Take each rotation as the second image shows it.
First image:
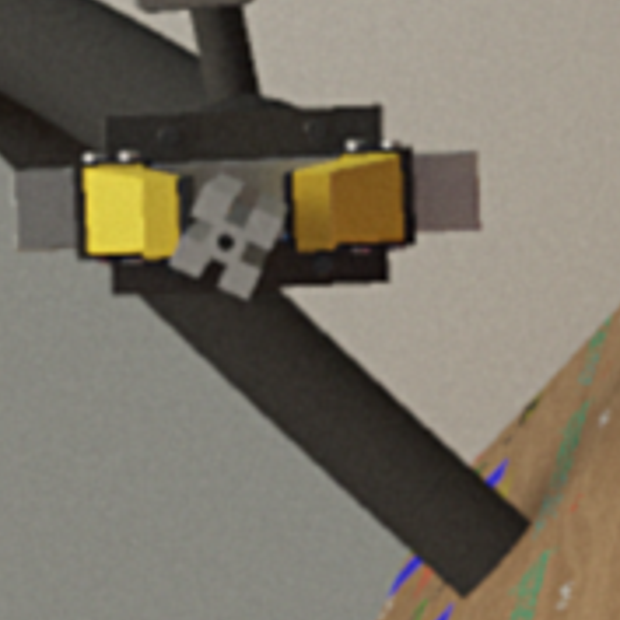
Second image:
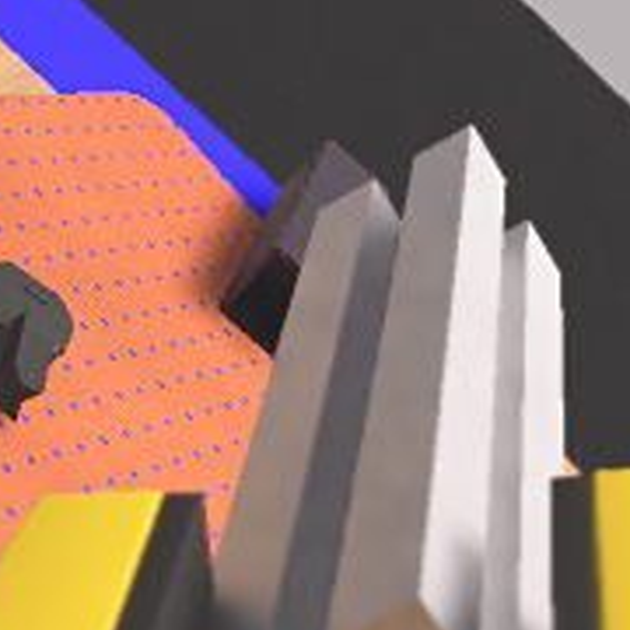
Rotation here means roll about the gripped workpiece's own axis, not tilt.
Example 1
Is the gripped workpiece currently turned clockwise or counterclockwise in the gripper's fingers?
counterclockwise
